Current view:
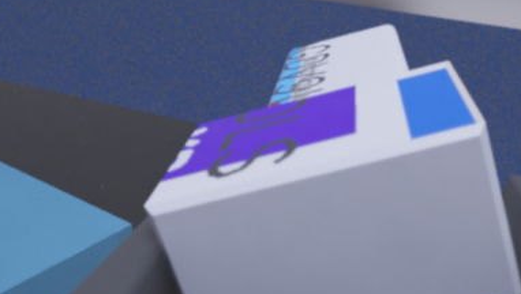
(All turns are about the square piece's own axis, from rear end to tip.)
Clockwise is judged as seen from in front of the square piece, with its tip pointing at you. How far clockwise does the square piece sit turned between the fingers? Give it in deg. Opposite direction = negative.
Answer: 15
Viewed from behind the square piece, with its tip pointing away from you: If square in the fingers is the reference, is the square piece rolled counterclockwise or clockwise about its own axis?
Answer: counterclockwise
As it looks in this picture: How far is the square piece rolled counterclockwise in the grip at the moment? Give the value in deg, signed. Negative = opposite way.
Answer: 15
